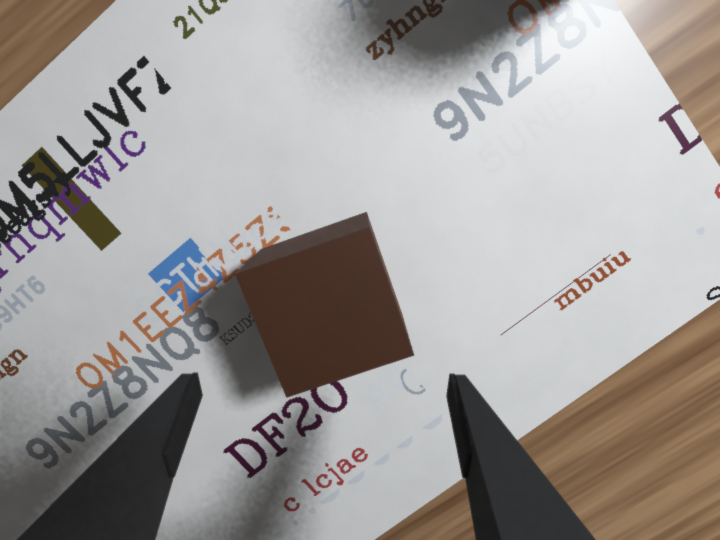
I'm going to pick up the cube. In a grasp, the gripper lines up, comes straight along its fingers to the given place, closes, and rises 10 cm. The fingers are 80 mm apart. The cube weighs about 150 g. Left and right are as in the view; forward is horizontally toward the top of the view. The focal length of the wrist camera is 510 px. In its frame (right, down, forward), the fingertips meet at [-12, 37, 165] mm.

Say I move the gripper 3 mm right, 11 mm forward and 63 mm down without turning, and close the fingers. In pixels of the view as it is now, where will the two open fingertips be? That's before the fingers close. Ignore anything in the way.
[249, 296] and [431, 297]

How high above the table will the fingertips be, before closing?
31 mm

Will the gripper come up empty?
No

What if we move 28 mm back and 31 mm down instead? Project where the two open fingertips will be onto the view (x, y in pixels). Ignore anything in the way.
[228, 414] and [431, 415]

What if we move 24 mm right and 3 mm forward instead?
[273, 374] and [520, 375]
